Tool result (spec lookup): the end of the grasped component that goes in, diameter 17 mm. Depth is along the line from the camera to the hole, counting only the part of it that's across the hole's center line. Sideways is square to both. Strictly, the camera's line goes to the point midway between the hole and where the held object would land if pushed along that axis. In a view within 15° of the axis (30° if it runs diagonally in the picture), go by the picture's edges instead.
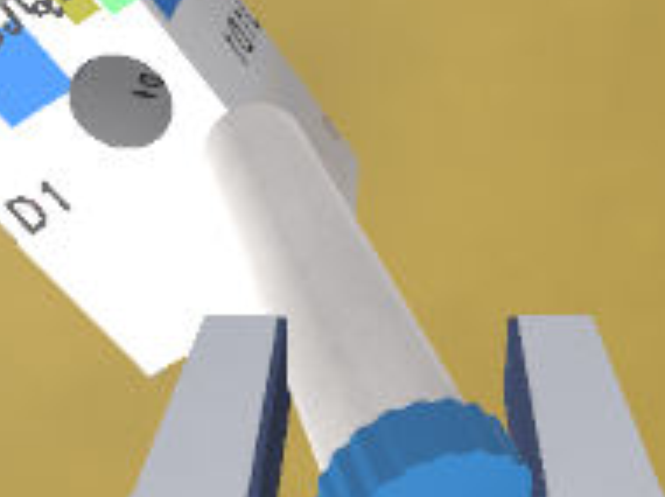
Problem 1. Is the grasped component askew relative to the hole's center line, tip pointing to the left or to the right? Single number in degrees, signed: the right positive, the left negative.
-17

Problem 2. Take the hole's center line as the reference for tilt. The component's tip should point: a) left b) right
b

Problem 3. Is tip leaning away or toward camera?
away

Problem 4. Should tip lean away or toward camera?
toward

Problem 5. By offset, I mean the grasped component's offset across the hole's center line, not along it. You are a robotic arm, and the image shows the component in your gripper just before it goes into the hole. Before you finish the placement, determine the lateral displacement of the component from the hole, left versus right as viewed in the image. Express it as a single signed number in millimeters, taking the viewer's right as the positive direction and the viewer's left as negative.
+23.3 mm

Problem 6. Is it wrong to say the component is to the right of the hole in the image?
No

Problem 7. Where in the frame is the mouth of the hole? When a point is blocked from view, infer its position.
(120, 102)

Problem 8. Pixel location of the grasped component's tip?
(253, 147)

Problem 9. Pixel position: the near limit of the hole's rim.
(137, 59)

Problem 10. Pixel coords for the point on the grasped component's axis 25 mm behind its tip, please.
(288, 219)

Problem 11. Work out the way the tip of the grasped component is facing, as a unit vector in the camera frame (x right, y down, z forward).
[-0.33, -0.48, 0.81]

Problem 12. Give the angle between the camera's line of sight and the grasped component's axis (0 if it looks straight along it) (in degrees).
28

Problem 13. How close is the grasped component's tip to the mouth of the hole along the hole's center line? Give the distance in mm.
11.3 mm

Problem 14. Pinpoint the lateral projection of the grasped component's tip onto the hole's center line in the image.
(104, 131)

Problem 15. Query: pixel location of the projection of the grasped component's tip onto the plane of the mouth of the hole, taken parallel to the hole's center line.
(261, 118)
